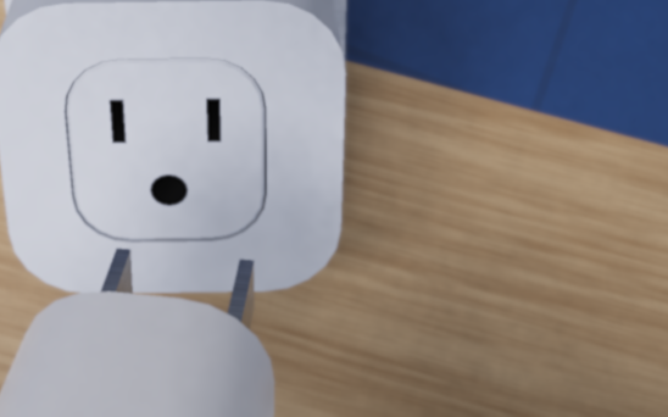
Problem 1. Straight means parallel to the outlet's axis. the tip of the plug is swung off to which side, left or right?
right
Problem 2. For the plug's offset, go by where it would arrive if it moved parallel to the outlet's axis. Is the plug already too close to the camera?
Yes
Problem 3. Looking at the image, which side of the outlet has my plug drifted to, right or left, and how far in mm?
Right, 3.6 mm
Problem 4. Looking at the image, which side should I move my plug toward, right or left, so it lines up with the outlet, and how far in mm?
Left, 3.6 mm
